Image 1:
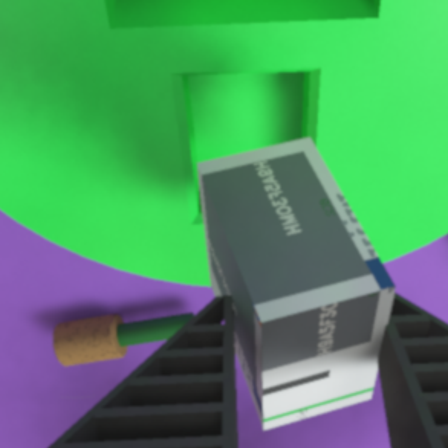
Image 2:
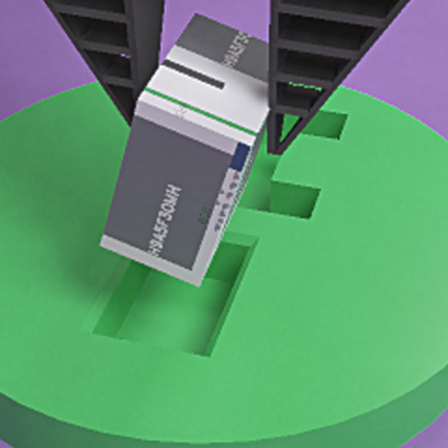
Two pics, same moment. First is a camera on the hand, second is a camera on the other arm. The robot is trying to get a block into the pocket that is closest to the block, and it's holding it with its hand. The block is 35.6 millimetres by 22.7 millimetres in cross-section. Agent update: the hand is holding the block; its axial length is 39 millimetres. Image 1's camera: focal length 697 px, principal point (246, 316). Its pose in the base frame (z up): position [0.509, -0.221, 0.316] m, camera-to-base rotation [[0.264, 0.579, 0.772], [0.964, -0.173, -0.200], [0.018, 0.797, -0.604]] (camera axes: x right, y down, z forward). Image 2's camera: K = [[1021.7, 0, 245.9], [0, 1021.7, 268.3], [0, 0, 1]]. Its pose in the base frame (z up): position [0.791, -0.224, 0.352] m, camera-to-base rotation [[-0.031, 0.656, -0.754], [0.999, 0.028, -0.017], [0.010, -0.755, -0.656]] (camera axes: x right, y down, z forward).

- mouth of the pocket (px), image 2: (174, 281)
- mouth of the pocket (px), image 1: (248, 154)
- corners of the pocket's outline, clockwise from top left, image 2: (148, 221), (250, 240), (203, 349), (90, 326)
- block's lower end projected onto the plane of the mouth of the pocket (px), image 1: (253, 154)
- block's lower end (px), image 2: (175, 216)
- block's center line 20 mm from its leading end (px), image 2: (197, 149)
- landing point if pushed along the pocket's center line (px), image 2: (178, 282)
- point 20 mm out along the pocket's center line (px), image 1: (250, 216)
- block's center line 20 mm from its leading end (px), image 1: (287, 285)
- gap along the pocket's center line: 19.9 mm
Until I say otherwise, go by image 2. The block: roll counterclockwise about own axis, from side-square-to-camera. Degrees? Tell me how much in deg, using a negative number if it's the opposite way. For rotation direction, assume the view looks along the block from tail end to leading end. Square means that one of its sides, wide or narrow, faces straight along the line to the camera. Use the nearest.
-6.5
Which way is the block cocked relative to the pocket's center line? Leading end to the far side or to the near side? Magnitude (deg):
5.8 degrees to the far side
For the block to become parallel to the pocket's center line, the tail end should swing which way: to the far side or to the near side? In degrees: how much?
5.8 degrees to the far side
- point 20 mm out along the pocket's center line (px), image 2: (171, 214)
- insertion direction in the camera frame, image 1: [-0.02, -0.80, 0.60]
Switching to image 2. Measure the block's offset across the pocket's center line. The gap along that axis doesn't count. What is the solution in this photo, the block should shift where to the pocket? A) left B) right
A
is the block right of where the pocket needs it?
yes
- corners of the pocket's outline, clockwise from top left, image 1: (181, 81), (310, 76), (304, 215), (198, 218)
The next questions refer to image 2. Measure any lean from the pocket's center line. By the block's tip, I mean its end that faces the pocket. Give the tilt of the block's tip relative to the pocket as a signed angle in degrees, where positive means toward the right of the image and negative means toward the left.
-15.1°
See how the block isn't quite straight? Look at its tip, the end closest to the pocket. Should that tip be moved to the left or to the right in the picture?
Right
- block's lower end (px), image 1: (256, 216)
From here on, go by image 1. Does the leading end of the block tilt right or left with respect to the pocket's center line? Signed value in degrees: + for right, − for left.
-16.2
